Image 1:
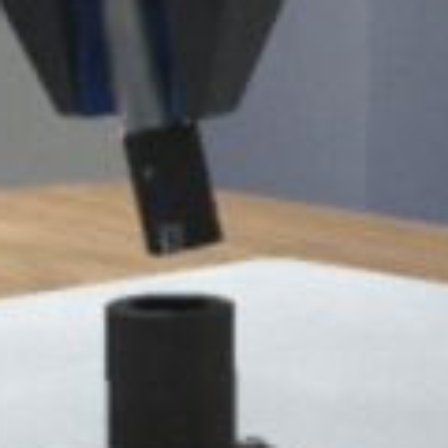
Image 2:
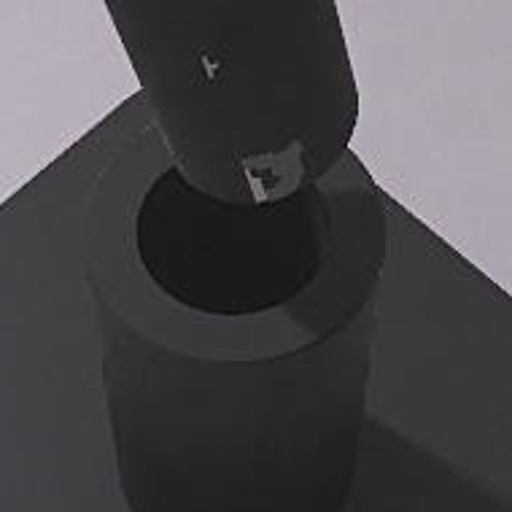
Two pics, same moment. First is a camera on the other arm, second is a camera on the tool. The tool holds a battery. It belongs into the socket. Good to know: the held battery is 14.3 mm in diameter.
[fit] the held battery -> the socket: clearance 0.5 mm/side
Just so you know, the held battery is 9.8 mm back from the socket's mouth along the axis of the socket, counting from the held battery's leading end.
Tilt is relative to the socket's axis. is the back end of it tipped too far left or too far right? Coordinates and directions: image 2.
left
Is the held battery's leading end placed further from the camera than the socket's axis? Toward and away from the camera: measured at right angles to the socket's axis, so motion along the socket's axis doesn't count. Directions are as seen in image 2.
yes
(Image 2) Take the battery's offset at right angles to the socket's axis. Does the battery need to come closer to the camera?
Yes.
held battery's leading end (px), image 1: [186, 249]
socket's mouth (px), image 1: [169, 303]
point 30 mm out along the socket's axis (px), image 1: [166, 140]
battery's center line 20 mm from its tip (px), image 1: [162, 143]
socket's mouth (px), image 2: [233, 229]
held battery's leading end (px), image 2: [263, 121]
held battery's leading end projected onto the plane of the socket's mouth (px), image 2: [262, 201]
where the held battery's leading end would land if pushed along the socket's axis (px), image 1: [186, 302]
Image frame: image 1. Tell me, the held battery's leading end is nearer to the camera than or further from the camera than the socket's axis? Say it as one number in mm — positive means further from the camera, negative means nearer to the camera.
1.1
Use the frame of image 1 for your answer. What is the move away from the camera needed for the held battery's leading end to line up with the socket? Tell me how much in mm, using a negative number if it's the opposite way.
-1.1
